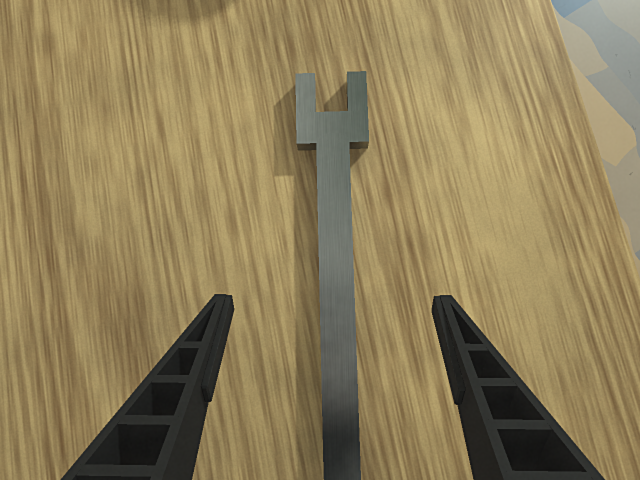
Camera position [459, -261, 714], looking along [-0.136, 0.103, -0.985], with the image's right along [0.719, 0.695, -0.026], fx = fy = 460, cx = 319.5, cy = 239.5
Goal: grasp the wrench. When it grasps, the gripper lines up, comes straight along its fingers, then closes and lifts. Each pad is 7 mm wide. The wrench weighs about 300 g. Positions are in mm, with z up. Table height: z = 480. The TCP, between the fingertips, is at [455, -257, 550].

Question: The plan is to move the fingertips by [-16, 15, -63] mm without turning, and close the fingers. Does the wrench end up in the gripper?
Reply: Yes.
